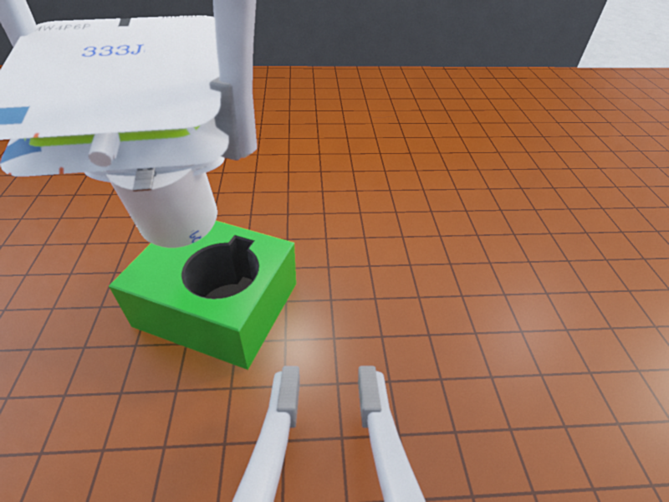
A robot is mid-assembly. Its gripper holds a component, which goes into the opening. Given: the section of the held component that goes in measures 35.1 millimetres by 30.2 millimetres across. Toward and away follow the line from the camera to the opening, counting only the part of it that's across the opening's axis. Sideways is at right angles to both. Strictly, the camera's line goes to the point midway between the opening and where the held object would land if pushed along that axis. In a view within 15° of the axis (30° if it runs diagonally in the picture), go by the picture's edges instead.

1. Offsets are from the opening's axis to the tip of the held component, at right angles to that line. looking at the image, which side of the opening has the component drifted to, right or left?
left
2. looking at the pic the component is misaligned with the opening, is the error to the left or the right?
to the left
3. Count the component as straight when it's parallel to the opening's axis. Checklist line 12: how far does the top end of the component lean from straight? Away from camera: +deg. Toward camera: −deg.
-9°
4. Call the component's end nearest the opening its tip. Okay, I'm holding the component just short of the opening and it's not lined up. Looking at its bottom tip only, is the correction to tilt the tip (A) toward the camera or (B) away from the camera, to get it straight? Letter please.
A
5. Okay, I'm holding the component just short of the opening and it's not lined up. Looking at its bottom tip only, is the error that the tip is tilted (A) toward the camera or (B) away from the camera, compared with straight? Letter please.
B
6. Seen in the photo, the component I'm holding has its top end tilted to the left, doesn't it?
Yes
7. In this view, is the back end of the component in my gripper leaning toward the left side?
Yes
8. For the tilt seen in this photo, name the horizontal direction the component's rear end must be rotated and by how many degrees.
Right, 4°
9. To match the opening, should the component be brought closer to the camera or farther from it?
Closer
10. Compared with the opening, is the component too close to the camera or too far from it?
Too far
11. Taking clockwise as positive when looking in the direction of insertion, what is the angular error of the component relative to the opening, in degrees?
-28°
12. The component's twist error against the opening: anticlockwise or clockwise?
The twist error is anticlockwise.
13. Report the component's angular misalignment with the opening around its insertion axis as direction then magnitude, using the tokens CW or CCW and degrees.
CCW 28
